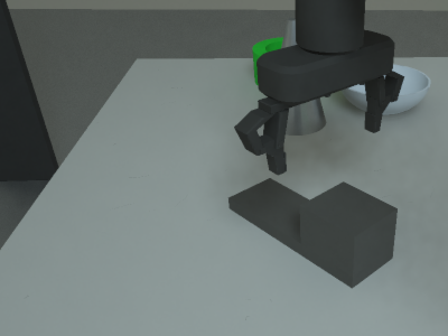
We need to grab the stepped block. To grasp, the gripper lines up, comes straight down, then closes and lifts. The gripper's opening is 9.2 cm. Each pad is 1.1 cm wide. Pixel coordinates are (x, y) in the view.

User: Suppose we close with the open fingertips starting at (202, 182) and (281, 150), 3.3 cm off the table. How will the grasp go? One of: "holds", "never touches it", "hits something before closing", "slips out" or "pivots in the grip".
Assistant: never touches it
